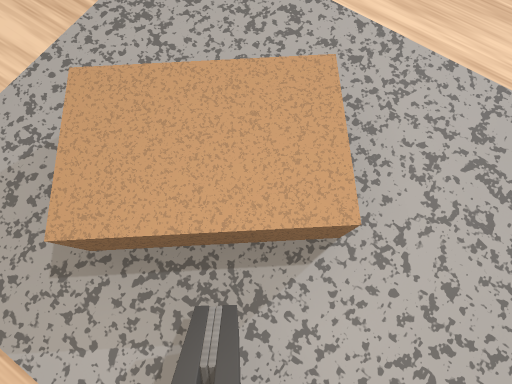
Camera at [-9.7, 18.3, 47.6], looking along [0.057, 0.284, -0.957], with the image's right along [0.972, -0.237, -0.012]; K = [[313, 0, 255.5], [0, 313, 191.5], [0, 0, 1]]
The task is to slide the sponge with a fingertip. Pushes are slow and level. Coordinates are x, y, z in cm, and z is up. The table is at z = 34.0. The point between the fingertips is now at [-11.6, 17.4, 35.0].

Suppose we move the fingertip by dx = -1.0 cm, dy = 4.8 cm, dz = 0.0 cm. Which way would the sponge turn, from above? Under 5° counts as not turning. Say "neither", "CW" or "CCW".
CW

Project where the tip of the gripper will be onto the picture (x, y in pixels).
[171, 205]

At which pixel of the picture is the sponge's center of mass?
[209, 155]
